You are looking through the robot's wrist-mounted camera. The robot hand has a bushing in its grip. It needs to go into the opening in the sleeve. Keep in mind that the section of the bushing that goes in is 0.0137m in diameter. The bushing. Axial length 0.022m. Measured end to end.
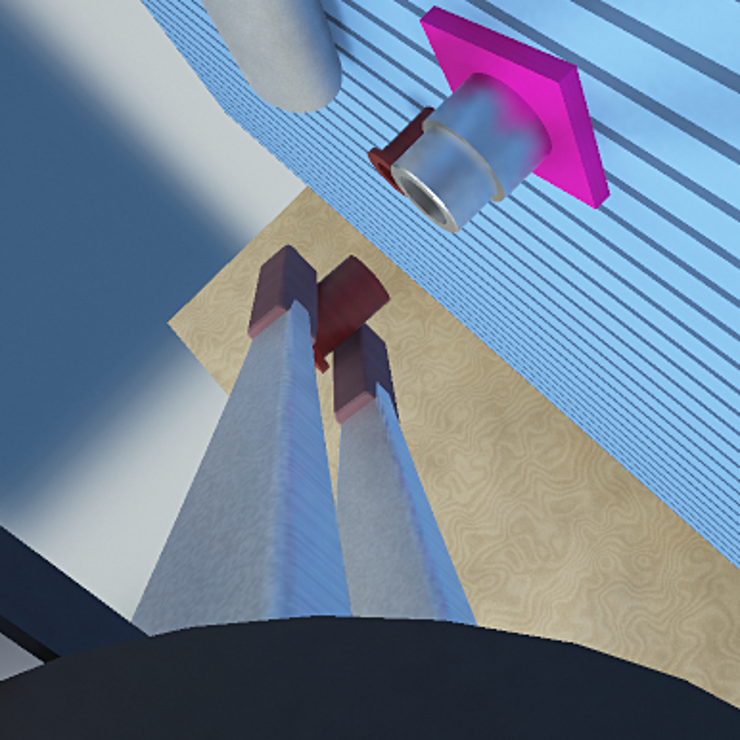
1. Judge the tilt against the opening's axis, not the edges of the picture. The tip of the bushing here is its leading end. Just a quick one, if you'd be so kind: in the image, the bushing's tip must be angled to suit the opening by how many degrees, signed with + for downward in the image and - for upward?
-4°

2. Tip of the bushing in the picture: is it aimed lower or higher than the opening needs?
lower

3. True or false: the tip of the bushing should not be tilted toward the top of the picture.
False

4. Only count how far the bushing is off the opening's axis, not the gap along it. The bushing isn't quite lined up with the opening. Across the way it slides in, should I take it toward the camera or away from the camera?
toward

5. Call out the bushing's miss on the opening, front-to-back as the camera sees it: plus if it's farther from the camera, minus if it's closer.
+3.3 mm

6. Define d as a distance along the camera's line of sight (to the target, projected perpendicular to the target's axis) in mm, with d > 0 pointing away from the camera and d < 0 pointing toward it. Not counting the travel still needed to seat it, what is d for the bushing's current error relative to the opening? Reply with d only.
3.3

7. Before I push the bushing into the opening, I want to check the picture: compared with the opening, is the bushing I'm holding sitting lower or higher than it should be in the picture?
lower

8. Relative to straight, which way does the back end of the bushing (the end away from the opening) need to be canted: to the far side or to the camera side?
Far side
